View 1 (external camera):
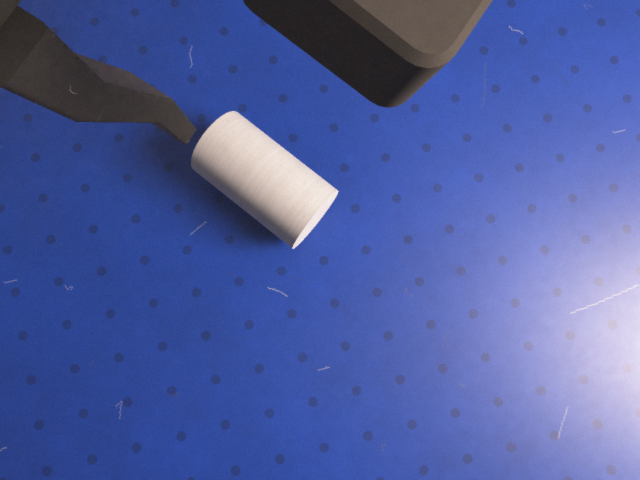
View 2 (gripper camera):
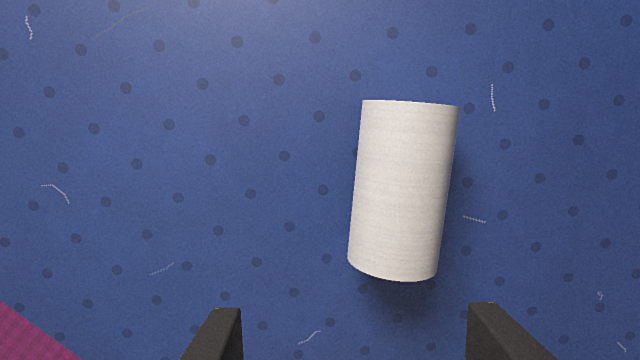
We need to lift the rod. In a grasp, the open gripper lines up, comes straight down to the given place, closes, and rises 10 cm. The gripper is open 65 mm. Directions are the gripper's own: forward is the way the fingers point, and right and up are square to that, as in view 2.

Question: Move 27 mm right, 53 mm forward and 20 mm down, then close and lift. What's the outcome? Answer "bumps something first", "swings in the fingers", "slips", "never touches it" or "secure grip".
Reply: never touches it

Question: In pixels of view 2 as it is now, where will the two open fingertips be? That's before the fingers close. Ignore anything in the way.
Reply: [330, 306] and [475, 303]
